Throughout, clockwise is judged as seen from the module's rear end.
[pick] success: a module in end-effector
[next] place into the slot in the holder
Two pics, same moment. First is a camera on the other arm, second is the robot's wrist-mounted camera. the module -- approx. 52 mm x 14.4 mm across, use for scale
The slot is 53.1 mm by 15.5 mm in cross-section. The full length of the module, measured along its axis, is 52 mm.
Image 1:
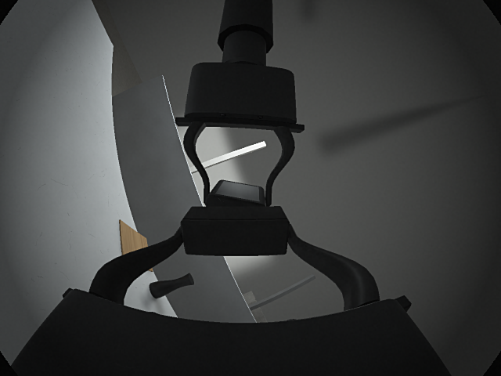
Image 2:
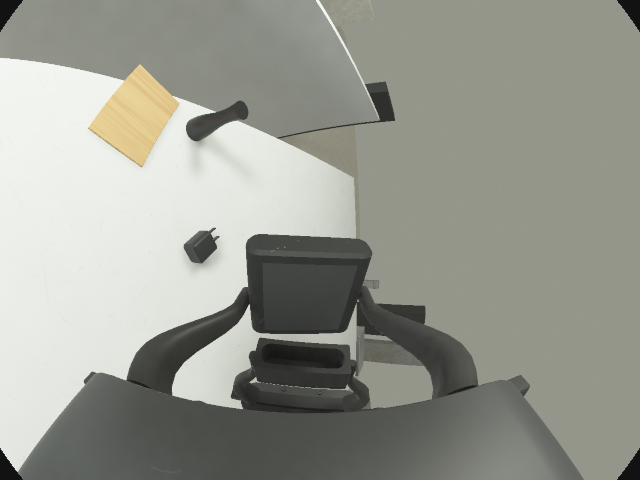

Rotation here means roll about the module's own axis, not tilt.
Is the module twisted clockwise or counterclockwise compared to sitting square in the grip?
Counterclockwise
